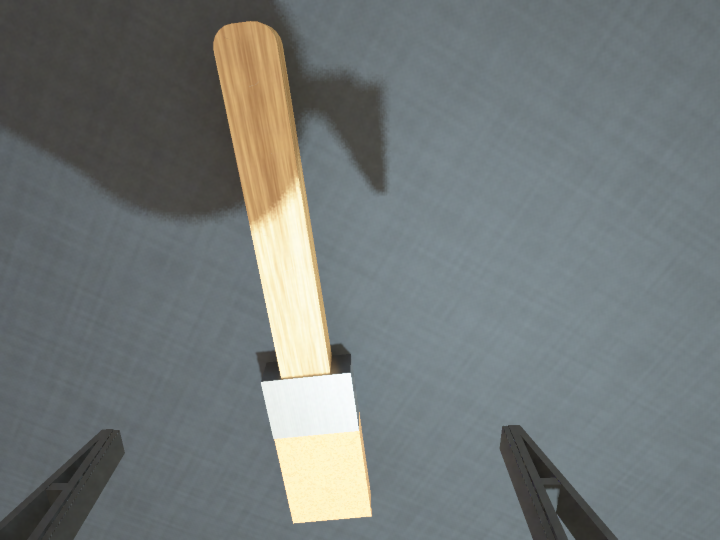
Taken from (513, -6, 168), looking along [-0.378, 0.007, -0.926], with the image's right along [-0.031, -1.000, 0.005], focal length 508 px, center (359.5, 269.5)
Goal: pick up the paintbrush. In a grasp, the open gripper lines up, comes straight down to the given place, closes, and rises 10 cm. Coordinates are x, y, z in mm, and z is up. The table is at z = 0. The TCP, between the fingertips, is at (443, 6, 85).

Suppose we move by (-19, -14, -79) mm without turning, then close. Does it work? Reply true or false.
true
